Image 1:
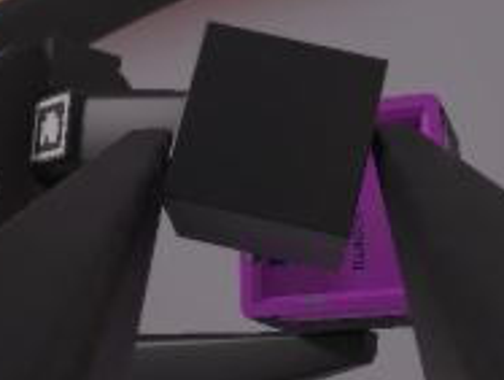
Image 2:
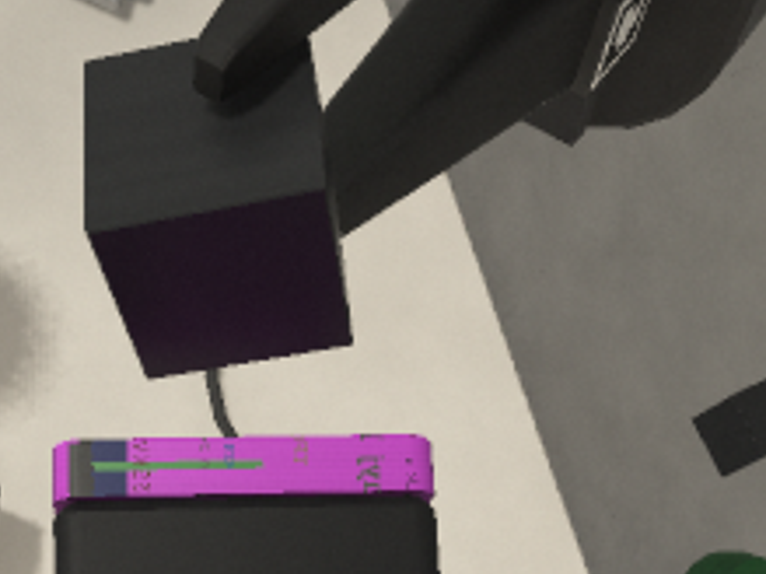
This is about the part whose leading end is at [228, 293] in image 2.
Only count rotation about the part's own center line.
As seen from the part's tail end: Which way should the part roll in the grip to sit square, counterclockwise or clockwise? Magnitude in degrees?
Counterclockwise, 14°
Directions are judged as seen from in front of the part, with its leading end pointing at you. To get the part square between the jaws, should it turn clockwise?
Yes
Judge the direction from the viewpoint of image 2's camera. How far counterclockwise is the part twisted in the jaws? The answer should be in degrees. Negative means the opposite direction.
+14
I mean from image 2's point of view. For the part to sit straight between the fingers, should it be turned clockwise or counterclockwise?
Clockwise
